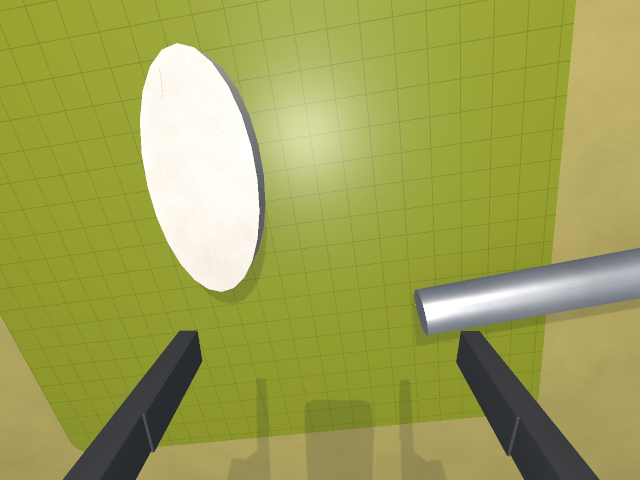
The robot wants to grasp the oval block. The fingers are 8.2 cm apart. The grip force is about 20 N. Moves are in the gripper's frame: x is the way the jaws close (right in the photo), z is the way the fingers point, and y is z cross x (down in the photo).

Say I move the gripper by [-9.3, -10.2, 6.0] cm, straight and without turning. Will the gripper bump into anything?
No

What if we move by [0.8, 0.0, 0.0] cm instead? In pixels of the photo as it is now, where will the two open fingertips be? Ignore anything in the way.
[224, 346] and [483, 346]

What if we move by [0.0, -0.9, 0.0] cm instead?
[196, 322] and [461, 322]

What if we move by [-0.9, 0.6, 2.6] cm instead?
[203, 317] and [407, 317]

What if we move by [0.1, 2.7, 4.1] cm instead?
[243, 338] and [419, 339]

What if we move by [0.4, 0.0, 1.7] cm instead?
[226, 316] and [450, 316]

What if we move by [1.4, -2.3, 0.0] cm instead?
[236, 280] and [518, 279]
